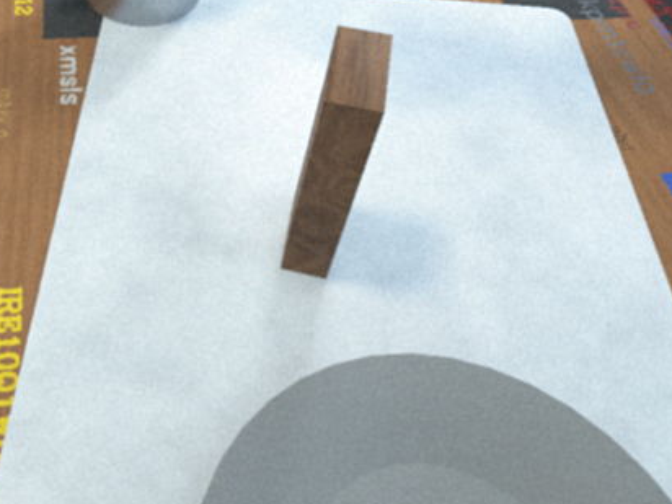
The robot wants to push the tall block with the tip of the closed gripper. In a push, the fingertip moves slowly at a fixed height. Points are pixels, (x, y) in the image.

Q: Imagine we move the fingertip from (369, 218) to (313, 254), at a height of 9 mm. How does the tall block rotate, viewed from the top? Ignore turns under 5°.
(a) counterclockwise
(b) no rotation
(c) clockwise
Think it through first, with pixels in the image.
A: In the image, it goes mostly left.
The center of mass is at (331, 162). Projected to the push's height, it's at (312, 226).
The push's line passes below the center of mass.
Pushing left, below the center of mass, turns it clockwise.
Answer: c
